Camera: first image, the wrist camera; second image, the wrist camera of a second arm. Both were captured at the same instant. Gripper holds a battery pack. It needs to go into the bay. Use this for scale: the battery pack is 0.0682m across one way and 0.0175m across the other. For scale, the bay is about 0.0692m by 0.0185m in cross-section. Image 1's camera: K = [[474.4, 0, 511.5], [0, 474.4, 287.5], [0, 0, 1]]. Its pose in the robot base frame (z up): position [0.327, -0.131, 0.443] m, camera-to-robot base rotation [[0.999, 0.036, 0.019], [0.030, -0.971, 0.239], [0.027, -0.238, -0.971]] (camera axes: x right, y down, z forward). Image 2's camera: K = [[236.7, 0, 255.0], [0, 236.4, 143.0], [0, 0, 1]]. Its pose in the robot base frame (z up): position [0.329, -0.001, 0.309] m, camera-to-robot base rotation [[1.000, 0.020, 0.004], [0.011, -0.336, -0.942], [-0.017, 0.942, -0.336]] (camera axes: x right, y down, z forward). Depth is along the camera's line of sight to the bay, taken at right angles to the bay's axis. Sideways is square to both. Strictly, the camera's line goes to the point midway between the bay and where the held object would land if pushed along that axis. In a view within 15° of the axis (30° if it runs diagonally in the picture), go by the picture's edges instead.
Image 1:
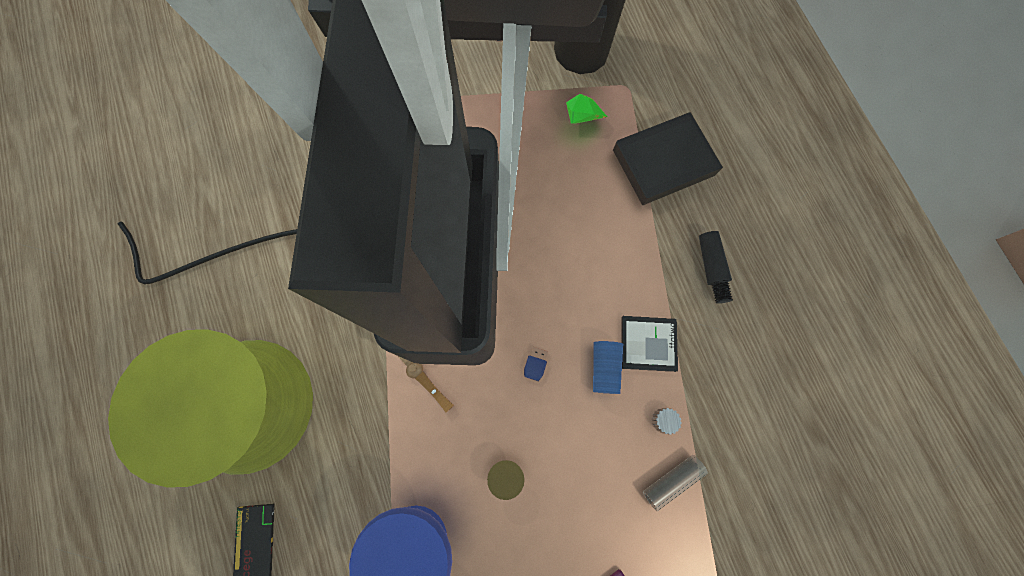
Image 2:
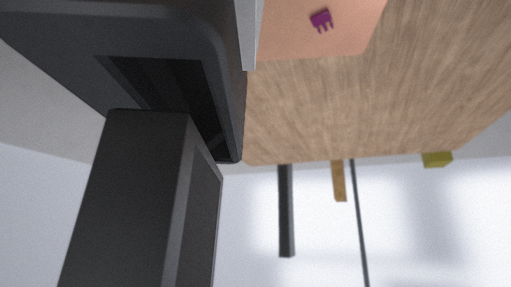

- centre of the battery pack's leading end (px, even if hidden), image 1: (442, 253)
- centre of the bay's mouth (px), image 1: (453, 238)
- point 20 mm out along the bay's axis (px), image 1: (446, 216)
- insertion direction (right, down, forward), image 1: [0.01, 0.24, 0.97]
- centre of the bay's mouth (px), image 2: (193, 131)
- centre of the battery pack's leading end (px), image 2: (188, 153)
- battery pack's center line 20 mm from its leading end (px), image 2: (179, 212)
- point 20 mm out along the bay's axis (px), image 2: (184, 192)
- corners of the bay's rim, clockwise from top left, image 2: (103, 60), (199, 64), (230, 161), (191, 159)
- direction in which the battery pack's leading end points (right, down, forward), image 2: [0.05, -0.94, 0.34]
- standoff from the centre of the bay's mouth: 5.3 mm
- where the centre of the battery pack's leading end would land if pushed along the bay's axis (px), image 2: (190, 139)
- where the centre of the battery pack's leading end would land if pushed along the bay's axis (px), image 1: (444, 258)

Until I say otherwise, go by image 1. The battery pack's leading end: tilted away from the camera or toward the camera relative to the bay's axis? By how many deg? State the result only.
0.0 degrees

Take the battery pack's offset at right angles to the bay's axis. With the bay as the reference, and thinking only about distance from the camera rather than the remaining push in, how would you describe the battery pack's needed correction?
Further from the camera

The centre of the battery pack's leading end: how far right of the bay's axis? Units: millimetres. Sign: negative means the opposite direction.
-5.9
